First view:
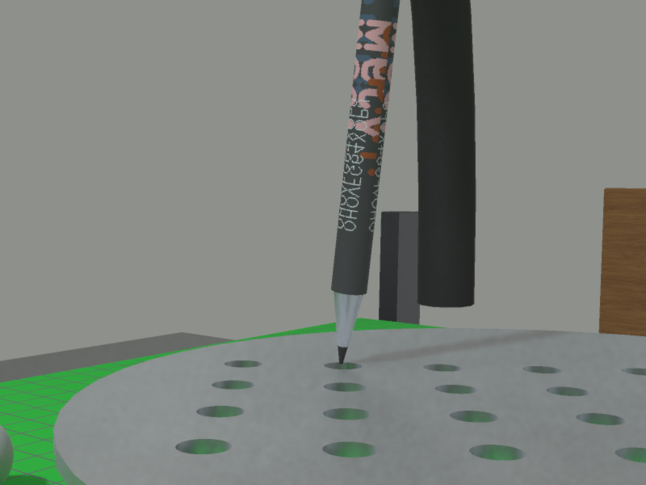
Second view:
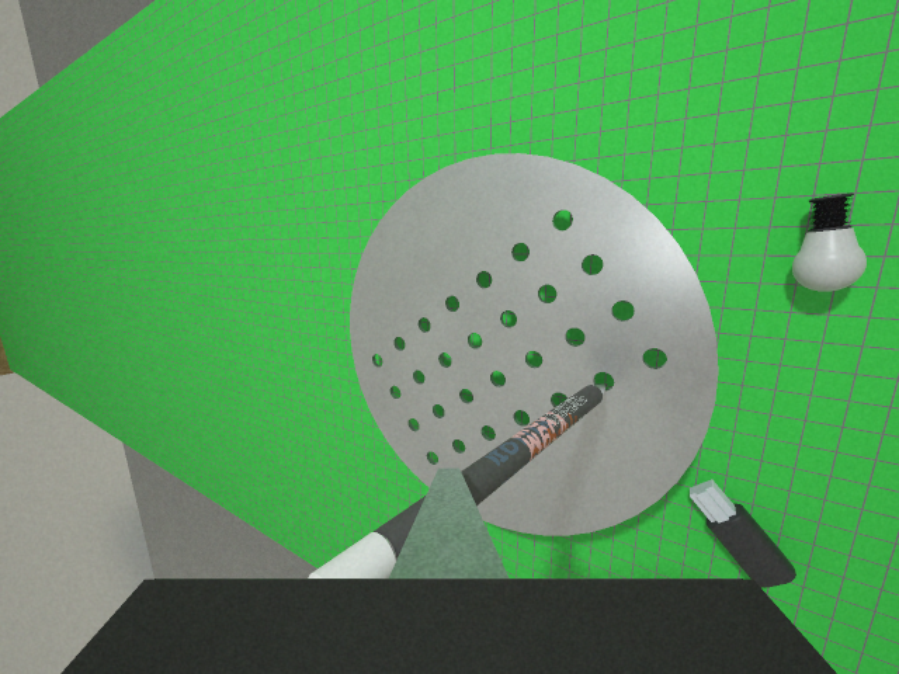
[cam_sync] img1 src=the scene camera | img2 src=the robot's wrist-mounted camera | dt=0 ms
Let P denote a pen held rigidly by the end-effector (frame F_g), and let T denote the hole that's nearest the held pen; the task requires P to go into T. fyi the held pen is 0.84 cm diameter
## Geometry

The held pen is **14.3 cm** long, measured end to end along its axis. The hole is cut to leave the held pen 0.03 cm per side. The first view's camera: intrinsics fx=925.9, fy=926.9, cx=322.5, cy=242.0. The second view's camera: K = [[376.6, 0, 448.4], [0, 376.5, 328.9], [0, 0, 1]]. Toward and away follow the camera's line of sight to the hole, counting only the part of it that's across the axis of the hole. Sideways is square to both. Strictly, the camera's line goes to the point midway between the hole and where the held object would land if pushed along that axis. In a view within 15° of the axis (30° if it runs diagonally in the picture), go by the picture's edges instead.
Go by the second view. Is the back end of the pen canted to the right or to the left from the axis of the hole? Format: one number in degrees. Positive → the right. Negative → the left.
-9
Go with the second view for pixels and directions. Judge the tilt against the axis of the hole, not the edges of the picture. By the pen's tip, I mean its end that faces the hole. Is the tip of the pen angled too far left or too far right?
Too far right
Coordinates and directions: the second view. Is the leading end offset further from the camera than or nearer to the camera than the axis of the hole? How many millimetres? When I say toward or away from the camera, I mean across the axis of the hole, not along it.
Further, 0.5 mm
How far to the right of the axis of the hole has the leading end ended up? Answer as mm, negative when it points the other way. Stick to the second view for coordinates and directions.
1.6
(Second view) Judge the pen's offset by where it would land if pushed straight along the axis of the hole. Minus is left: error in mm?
1.6 mm
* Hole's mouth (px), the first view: (342, 365)
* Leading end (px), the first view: (340, 363)
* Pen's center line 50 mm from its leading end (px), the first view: (364, 151)
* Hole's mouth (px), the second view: (603, 381)
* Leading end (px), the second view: (606, 384)
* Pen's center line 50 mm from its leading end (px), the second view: (559, 419)
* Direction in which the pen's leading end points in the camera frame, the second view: [0.64, -0.13, 0.76]
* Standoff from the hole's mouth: 0.2 mm
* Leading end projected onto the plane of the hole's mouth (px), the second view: (606, 384)
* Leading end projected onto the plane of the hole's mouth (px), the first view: (340, 364)
